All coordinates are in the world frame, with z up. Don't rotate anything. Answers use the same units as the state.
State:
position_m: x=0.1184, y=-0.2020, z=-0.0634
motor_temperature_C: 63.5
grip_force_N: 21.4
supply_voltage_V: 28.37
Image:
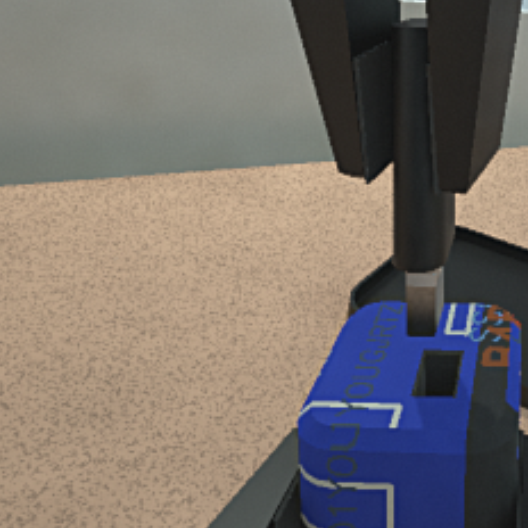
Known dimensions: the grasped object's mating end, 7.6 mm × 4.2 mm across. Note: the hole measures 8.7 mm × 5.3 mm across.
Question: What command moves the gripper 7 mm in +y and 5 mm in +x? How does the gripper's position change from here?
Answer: x=0.0050, y=0.0070, z=0.0000
